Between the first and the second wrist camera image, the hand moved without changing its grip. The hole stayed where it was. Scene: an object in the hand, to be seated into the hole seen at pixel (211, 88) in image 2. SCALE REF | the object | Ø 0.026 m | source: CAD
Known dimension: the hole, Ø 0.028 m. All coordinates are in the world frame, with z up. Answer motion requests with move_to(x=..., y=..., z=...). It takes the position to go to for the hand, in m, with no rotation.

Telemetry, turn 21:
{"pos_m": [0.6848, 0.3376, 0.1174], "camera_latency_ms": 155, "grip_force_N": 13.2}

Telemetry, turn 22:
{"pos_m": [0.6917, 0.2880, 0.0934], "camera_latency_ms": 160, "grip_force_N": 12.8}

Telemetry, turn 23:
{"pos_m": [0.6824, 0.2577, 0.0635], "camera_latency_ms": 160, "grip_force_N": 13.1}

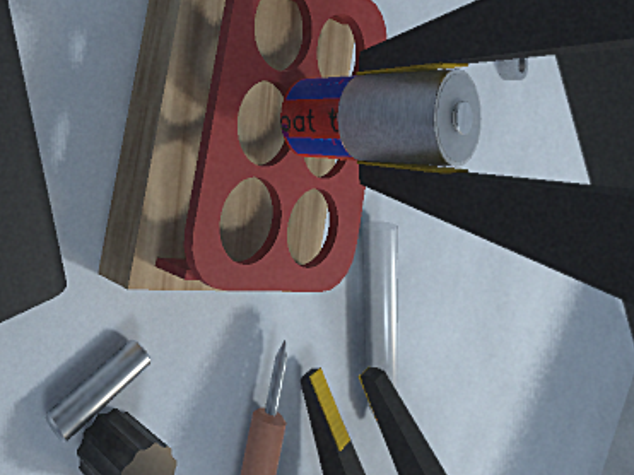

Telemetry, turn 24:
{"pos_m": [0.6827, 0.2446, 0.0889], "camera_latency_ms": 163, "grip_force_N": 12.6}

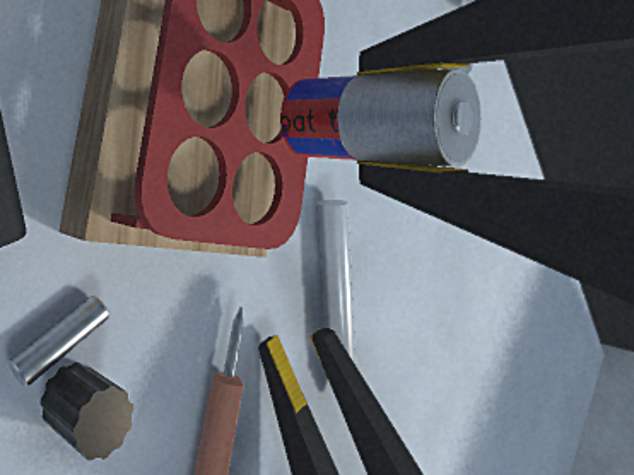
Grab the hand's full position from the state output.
[0.6827, 0.2446, 0.0889]
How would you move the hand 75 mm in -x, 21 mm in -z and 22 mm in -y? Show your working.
Now at [0.6827, 0.2446, 0.0889]
Move by [-0.0750, -0.0220, -0.0210]
x: 0.6827 - 0.0750 = 0.6077
y: 0.2446 - 0.0220 = 0.2226
z: 0.0889 - 0.0210 = 0.0679
Answer: move_to(x=0.6077, y=0.2226, z=0.0679)
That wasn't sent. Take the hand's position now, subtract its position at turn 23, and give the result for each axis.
[0.0003, -0.0131, 0.0254]
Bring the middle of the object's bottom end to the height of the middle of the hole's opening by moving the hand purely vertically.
move_to(x=0.6827, y=0.2446, z=0.0609)
